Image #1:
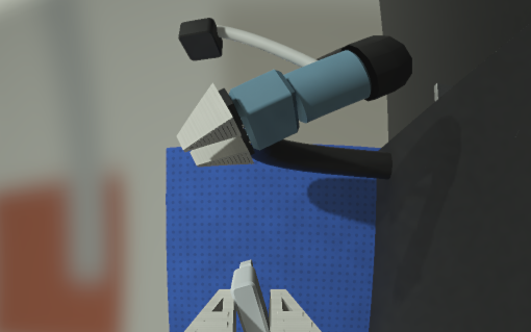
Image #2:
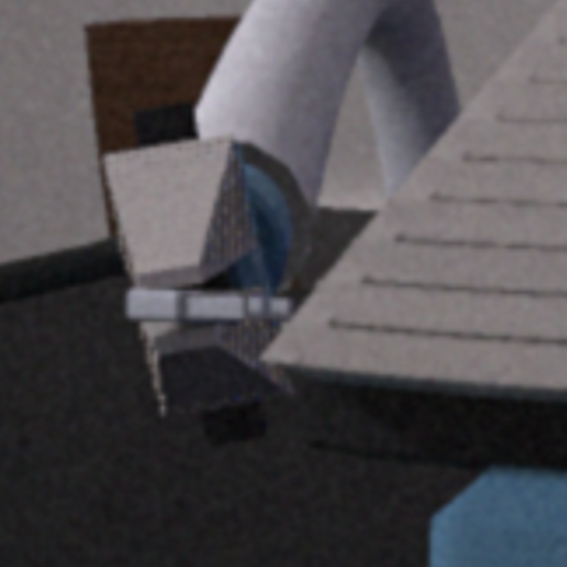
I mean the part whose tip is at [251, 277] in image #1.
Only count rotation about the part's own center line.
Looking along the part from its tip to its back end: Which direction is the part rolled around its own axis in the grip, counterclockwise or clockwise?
clockwise
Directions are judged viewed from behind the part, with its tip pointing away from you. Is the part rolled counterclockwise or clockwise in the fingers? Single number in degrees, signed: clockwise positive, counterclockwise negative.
-16
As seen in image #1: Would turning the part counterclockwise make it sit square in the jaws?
no
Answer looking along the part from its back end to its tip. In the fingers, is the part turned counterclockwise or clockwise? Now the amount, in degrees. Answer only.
counterclockwise, 16°
